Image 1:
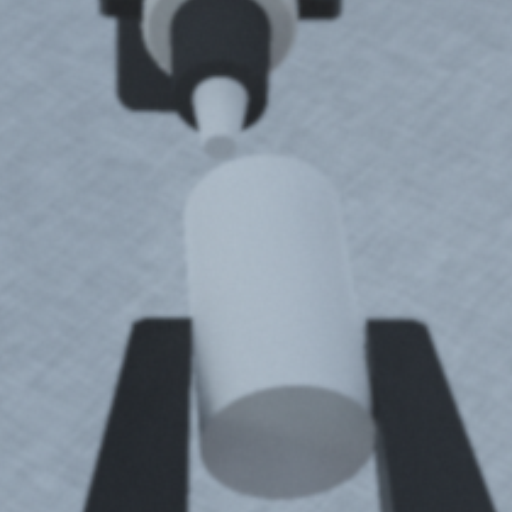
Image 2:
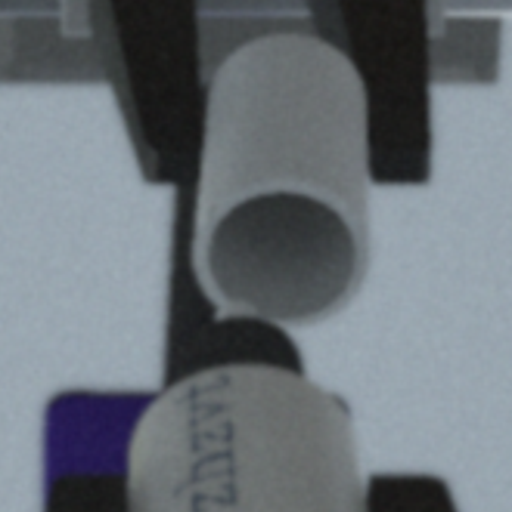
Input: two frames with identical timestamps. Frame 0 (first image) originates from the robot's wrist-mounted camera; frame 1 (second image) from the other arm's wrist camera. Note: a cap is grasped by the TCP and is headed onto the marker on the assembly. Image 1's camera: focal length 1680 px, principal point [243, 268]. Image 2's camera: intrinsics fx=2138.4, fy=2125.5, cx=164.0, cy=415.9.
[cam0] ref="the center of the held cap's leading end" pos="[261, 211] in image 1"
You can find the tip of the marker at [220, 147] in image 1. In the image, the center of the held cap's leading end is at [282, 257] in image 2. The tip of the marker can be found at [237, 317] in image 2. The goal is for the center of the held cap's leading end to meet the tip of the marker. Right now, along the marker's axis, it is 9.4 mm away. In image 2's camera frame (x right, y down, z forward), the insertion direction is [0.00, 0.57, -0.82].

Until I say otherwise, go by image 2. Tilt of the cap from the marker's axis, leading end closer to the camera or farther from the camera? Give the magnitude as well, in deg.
Closer, 1°

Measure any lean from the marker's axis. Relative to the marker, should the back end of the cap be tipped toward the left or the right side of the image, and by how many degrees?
Toward the left side, 4 degrees

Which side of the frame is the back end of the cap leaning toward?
Right

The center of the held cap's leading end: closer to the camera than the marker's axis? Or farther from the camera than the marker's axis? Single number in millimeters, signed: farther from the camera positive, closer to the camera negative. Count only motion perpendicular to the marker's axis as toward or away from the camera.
-0.1
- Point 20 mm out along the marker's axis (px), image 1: [219, 281]
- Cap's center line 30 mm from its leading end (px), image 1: [287, 437]
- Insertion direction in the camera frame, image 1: [-0.01, -0.70, 0.71]
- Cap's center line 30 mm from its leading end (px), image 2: [286, 109]
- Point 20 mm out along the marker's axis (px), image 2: [231, 205]
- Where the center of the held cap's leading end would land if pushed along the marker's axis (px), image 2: [286, 312]
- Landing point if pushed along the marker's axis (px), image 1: [260, 151]

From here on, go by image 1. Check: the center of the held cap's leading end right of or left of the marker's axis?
Right

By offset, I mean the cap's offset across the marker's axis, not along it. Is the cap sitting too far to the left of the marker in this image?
No

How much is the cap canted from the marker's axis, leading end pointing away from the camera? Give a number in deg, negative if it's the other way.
0
